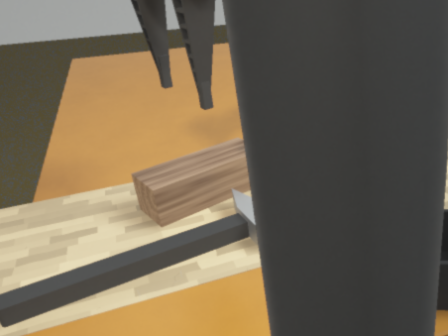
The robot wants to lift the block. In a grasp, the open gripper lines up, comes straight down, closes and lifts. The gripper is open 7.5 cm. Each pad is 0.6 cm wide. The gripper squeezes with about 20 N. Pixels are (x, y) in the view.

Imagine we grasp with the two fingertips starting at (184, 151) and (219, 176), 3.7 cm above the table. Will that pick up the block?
Yes.
